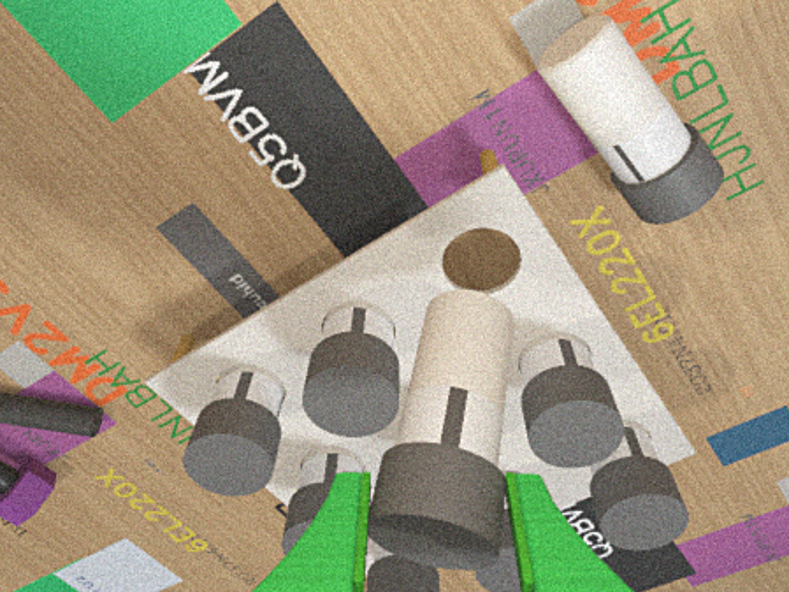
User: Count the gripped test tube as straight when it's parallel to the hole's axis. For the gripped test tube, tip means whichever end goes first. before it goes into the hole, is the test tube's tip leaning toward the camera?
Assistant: yes
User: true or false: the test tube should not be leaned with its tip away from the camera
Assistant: false
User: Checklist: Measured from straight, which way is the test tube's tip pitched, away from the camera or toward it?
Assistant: The tip is pitched 14° toward the camera.
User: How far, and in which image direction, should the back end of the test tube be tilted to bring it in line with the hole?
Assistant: 14° to the right
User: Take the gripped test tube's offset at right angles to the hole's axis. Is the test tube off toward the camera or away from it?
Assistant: toward
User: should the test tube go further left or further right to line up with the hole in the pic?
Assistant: further right
